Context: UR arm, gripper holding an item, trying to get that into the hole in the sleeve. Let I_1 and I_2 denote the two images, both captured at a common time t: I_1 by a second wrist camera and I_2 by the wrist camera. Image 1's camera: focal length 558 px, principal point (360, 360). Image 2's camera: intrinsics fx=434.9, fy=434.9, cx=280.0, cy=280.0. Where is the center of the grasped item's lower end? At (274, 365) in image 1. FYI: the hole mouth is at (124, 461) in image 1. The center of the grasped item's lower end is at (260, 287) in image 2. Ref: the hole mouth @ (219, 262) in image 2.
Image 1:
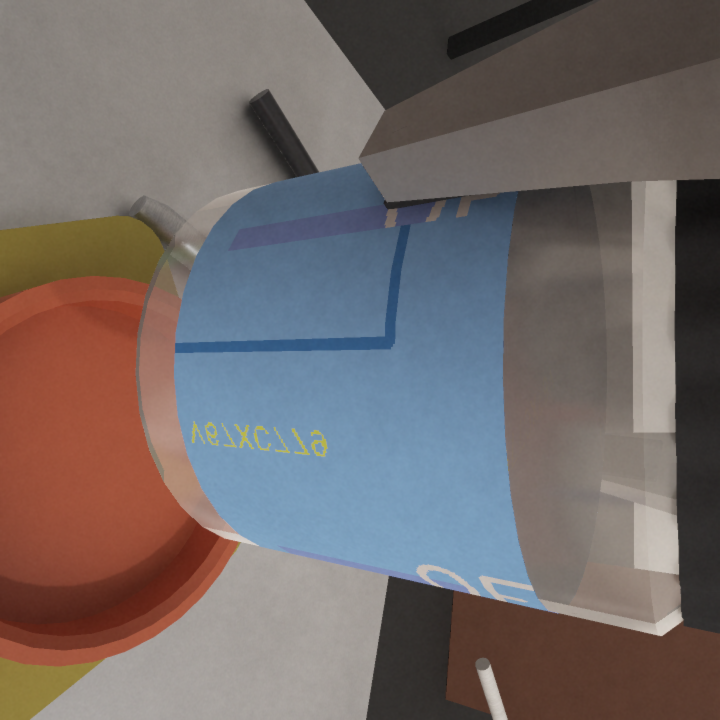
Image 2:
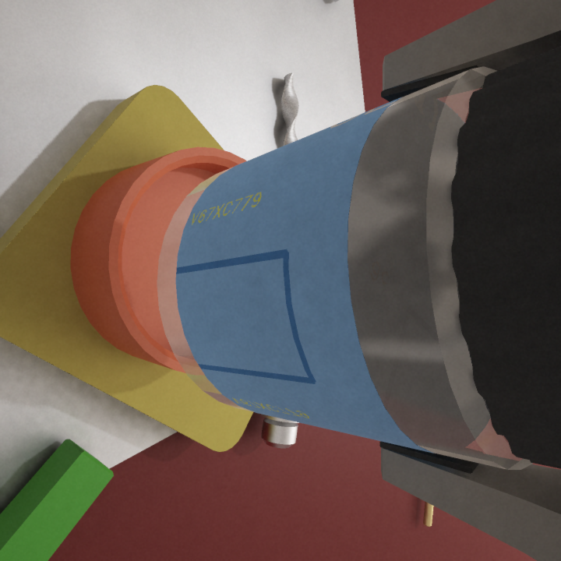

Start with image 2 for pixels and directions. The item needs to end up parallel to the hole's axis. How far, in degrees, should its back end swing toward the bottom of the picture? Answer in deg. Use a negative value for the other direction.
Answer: 6
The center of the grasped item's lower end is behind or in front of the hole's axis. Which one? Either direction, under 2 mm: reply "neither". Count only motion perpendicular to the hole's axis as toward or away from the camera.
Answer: In front
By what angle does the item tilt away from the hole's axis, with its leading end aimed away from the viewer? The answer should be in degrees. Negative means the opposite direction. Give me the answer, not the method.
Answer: 0
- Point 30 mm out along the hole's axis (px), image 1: (219, 468)
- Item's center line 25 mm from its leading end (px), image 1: (403, 365)
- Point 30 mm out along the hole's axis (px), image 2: (281, 262)
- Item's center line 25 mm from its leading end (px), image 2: (339, 280)
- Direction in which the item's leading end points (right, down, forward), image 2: [-0.70, 0.07, 0.71]
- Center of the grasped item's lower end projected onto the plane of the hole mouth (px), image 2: (176, 282)
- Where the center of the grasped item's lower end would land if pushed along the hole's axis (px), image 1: (141, 375)
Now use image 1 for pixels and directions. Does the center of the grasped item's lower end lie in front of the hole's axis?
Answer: No
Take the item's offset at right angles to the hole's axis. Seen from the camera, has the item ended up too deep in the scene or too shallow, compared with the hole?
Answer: Too deep
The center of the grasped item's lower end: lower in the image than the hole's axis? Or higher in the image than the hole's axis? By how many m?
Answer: 0.0179 m higher
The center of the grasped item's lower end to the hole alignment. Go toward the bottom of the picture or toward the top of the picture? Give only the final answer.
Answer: Down
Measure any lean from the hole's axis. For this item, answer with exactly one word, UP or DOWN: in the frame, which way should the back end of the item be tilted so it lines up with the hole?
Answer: UP
